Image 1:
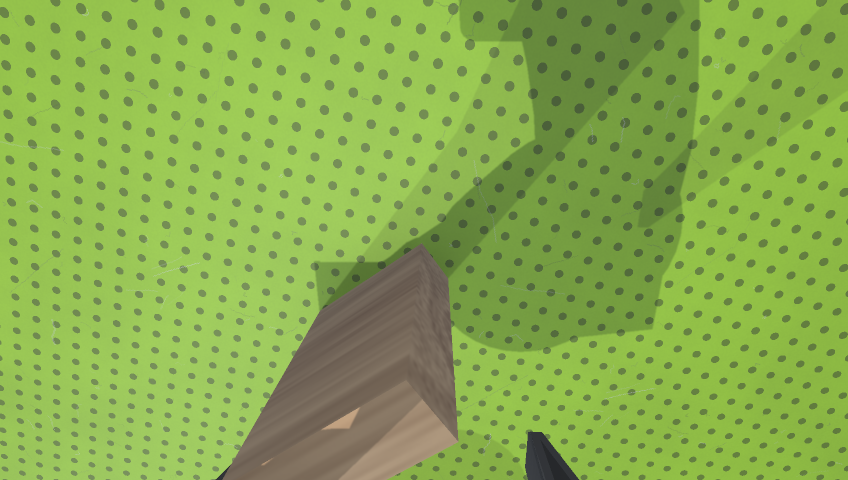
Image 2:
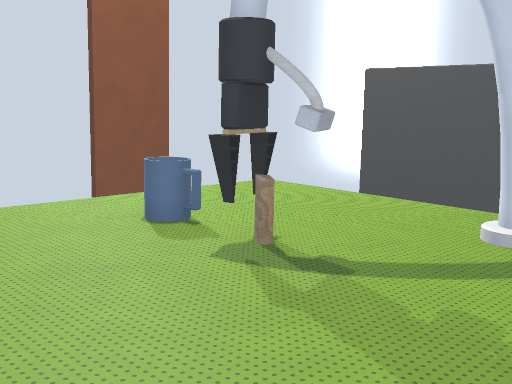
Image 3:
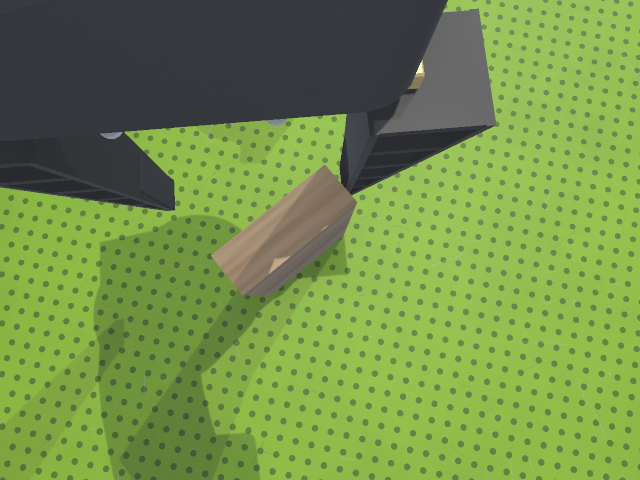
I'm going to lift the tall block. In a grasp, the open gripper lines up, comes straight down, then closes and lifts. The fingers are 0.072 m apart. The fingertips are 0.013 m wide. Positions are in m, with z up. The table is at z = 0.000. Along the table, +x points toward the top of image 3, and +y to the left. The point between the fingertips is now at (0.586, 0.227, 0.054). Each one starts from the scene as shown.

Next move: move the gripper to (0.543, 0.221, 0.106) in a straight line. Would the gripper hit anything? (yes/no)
yes

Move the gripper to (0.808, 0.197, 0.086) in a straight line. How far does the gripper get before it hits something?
About 0.105 m

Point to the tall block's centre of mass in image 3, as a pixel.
(292, 243)

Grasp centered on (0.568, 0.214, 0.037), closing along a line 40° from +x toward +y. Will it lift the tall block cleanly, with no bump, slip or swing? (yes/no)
yes

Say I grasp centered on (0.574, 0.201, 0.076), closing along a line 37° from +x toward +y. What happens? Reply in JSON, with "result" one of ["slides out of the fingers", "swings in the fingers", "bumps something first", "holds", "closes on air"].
{"result": "holds"}

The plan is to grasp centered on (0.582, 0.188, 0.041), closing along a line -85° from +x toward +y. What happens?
A finger catches its edge, and pushes it aside.
